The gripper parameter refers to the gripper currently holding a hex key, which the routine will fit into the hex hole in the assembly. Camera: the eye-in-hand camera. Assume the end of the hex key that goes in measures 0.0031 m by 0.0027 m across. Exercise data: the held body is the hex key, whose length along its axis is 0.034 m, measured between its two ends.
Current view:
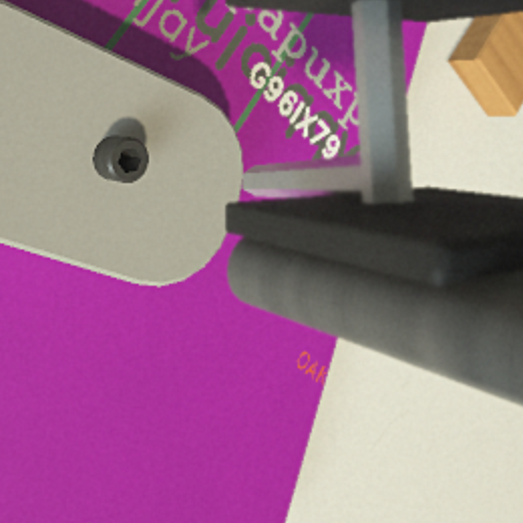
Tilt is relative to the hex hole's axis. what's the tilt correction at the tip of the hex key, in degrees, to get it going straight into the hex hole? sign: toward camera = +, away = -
+21.4°

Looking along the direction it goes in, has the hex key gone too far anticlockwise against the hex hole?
Yes

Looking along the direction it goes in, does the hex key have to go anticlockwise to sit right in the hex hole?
No

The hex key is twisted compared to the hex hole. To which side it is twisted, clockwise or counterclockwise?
Counterclockwise

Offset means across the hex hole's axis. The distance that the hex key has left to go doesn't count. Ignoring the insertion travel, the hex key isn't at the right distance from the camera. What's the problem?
It's too far from the camera.

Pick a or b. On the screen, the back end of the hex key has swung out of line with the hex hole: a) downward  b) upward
b

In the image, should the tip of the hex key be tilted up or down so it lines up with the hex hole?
up

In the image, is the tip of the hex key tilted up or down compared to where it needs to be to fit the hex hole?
down
